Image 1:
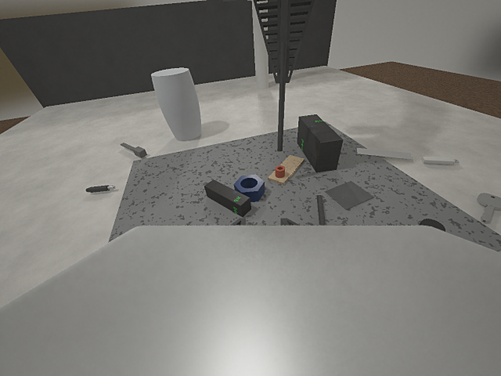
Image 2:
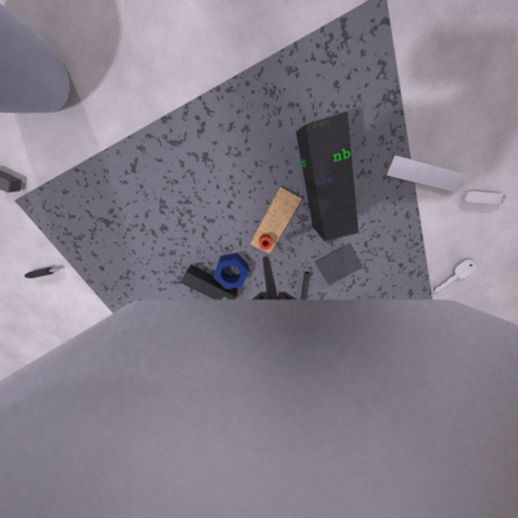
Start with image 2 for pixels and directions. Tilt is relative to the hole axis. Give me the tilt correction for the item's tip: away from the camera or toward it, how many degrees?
Toward the camera, 7°

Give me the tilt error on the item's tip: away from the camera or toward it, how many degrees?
Away from the camera, 7°

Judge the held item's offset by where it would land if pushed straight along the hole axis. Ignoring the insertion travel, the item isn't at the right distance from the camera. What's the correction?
Bring it closer to the camera.

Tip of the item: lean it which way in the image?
Right
